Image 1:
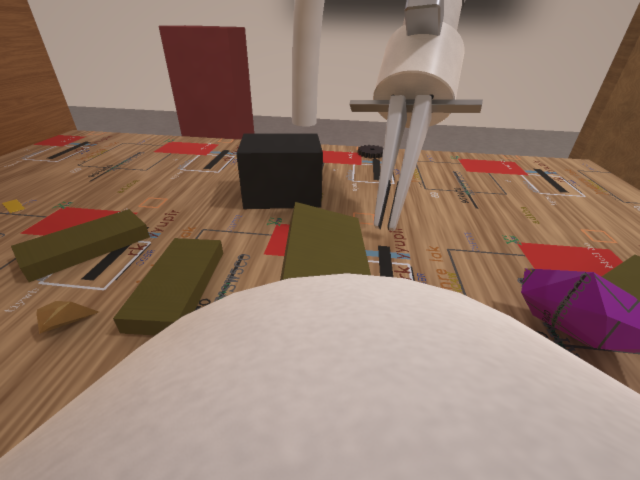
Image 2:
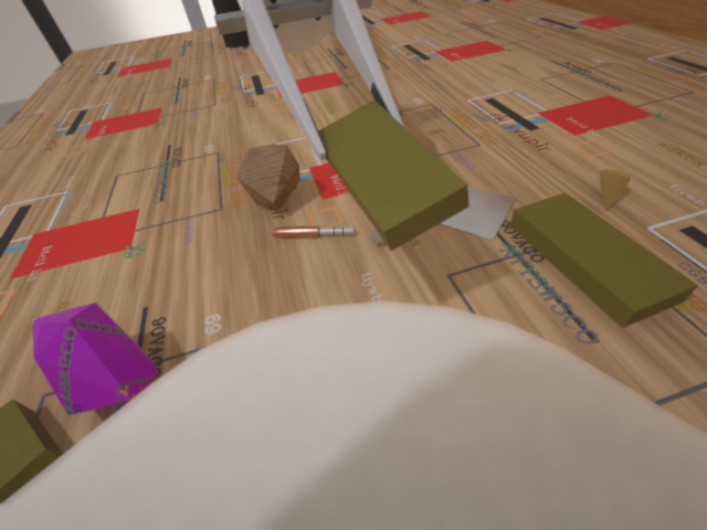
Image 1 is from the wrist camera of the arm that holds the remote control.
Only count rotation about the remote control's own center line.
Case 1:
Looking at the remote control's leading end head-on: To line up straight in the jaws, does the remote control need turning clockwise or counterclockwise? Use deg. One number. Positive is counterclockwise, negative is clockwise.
-16
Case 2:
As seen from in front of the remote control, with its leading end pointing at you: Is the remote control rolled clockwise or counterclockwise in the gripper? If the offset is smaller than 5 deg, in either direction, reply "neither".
Counterclockwise
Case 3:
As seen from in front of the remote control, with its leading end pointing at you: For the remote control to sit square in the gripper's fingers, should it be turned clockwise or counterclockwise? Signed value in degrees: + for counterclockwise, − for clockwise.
-16
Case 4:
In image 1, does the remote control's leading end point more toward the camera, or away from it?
Away
